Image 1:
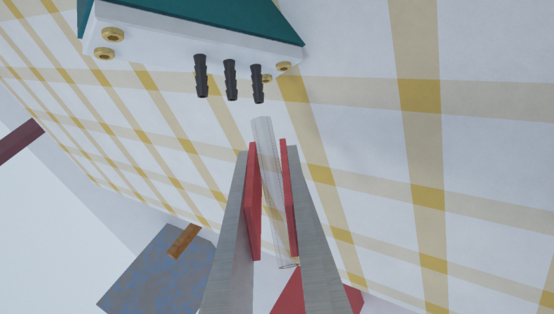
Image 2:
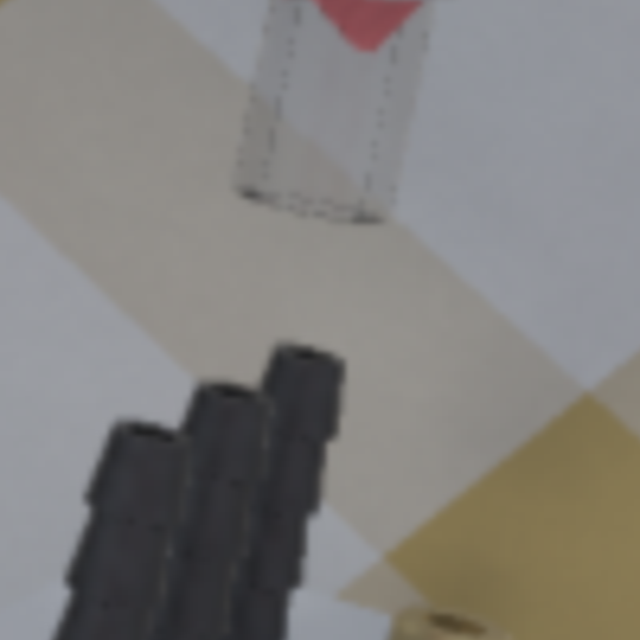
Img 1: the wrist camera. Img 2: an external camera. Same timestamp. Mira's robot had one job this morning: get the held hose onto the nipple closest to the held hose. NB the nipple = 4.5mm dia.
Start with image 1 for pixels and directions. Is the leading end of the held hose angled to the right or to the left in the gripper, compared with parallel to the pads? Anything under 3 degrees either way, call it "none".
left
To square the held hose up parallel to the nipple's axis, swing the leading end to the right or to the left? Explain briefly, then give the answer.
Leading end at x=260, y=119
50 mm back along its center line: x=287, y=256
If it were straight, that would be at x=274, y=258
The difference has a component of 12.6 px to the right
At about 2.88 px/mm, that's 12.6 / 2.88 = 4.4 mm
Its tail end leans asin(4.4 / 50) = 5° that way, so its leading end points to the left
Answer: right
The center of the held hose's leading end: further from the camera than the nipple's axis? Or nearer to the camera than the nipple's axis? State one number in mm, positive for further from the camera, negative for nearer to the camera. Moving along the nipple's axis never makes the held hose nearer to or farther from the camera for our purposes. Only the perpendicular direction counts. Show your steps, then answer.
Image 1: leading end at x=260, y=119, nipple at x=259, y=102
Image 2: leading end at x=310, y=206, nipple at x=309, y=354
Let g be the gap along the axis, d the offset away from image 1's camera, and s the offset to the right in image 1
s ≈ -0.2 mm
In image 1 it looks 6.1 mm out along the axis: 0.95 g + 0.31 d = 6.1
In image 2 it looks -1.6 mm across the axis (right is positive): 0.95 d - 0.33 s = -1.6
Solving: g = 7.0 mm, d = -1.8 mm
Answer: -1.8
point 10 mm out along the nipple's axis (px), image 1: x=261, y=128
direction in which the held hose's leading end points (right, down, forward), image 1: [-0.19, -0.97, 0.16]
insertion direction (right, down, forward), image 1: [-0.11, -0.98, 0.16]
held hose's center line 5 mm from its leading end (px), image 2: x=332, y=101
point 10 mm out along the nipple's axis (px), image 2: x=359, y=148
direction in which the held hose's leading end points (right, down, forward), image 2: [-0.20, 0.98, -0.06]
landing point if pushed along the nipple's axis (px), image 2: x=275, y=349
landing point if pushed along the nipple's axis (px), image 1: x=258, y=101
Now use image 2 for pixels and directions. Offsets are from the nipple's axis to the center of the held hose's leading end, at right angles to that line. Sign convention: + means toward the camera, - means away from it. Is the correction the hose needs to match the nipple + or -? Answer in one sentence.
The correction is -.
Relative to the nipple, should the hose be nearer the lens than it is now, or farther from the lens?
Farther
